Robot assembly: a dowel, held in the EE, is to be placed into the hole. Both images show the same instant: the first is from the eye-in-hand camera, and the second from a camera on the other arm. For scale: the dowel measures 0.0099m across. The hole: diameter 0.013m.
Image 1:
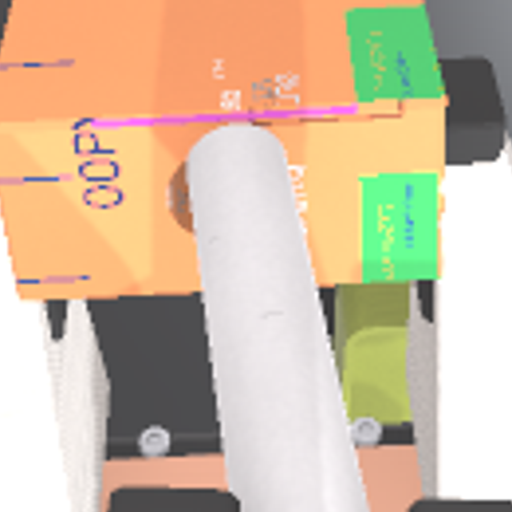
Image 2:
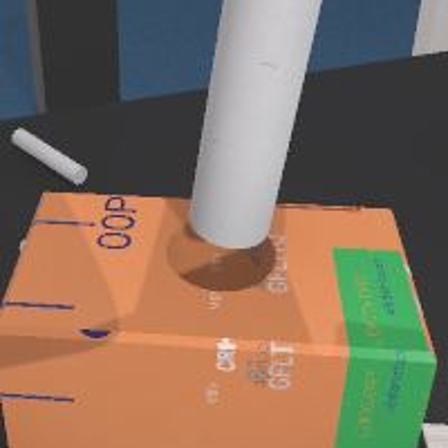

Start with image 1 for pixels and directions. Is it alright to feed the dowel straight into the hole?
No. Tilt the dowel's rear end 6.4° left, pivoting on its leading end. Move the dowel 4.9 mm farther from the camera. Then slide it straight in.
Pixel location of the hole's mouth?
x=230, y=196
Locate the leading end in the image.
x=236, y=163
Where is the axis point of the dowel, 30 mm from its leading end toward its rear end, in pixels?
x=281, y=410
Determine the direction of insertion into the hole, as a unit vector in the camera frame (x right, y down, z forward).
[-0.01, -0.51, 0.86]
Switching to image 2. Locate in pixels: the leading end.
x=229, y=220
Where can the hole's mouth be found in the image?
x=221, y=251
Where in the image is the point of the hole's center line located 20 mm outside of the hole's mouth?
x=227, y=105
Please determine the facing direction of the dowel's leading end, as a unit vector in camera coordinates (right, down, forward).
[-0.10, 0.87, 0.48]
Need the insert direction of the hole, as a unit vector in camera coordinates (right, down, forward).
[0.01, 0.88, 0.47]
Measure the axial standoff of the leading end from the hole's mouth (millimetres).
0.7 mm
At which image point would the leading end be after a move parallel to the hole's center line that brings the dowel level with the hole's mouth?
x=228, y=225
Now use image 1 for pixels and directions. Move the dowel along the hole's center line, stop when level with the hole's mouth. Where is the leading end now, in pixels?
x=236, y=159
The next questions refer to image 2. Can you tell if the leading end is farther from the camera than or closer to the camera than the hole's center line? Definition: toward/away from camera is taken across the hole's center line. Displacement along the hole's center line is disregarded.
farther
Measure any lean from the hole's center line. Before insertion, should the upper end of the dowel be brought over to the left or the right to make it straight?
left
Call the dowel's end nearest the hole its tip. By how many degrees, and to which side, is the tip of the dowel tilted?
6.4° to the left
